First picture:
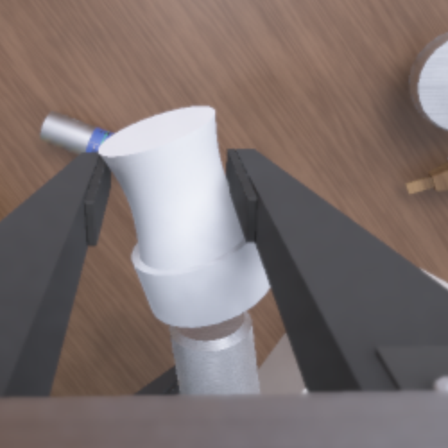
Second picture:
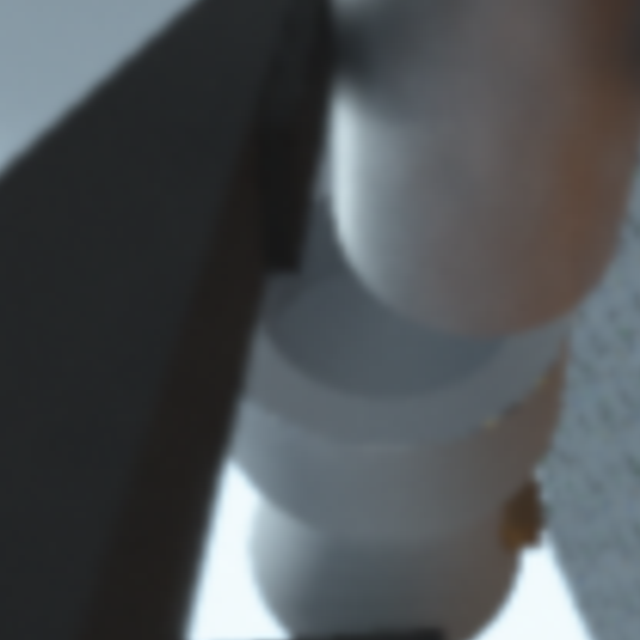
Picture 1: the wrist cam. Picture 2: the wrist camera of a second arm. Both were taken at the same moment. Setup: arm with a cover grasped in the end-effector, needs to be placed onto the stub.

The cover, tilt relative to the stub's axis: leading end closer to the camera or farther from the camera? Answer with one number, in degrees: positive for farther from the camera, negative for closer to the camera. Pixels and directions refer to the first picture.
0
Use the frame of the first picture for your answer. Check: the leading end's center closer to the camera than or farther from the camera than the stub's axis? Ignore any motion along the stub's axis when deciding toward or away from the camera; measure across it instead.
Closer
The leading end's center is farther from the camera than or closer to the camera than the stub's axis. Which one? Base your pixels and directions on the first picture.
Closer
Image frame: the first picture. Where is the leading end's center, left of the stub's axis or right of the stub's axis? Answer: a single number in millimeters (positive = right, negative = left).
1.8
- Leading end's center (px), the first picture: (211, 285)
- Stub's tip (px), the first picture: (209, 318)
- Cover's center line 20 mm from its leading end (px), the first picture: (189, 224)
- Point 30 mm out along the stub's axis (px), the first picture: (196, 230)
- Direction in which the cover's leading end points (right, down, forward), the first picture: [0.32, 0.90, 0.28]
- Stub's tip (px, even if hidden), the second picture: (479, 216)
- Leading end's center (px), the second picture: (387, 285)
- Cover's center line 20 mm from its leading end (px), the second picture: (387, 401)
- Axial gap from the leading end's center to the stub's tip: 16.2 mm
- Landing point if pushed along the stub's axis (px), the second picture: (390, 204)
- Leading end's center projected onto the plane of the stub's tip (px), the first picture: (217, 333)
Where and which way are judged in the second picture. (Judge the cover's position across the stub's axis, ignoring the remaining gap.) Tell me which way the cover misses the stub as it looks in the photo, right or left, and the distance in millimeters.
Left, 8.0 millimeters
